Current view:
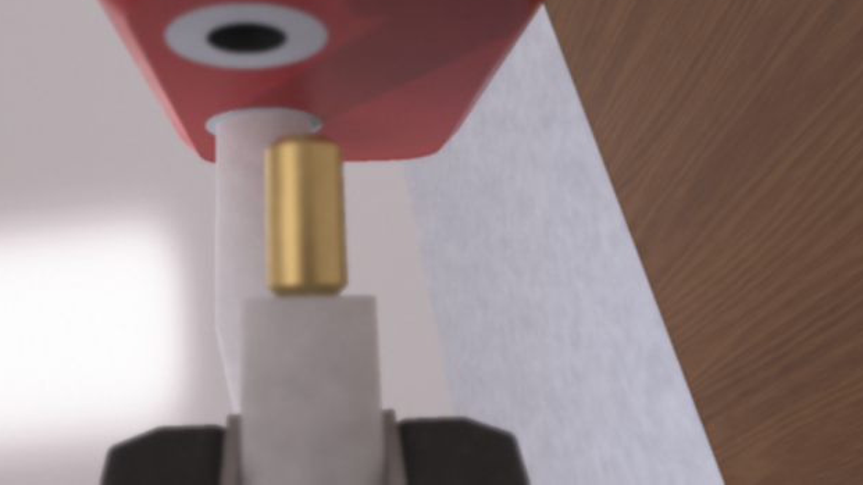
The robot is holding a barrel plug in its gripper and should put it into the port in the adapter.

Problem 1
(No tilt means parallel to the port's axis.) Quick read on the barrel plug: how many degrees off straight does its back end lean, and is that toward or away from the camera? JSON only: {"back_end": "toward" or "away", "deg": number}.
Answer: {"back_end": "away", "deg": 2}
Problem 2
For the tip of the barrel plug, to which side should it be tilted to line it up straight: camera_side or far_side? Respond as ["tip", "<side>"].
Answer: ["tip", "far_side"]
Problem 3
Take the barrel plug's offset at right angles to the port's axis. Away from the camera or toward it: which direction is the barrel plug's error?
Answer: Away from the camera.
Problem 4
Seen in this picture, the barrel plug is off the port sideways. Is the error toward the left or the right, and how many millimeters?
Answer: Toward the right, 4 mm
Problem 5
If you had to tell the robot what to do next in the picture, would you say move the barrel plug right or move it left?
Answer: I'd say move it left.
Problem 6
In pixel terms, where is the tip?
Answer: (303, 139)
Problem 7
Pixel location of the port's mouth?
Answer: (246, 38)
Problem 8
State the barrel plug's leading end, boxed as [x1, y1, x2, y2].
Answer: [276, 133, 330, 145]
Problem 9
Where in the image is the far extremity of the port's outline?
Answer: (248, 53)
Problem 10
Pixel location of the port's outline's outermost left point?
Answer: (205, 39)
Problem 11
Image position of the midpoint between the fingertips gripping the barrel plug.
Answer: (312, 446)
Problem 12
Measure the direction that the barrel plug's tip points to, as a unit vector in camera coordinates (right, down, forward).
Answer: [-0.03, -0.96, 0.27]
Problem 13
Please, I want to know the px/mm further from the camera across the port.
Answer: 5.7
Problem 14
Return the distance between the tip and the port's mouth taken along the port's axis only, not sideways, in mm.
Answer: 7 mm
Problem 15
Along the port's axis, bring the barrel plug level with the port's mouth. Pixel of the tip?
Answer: (300, 54)
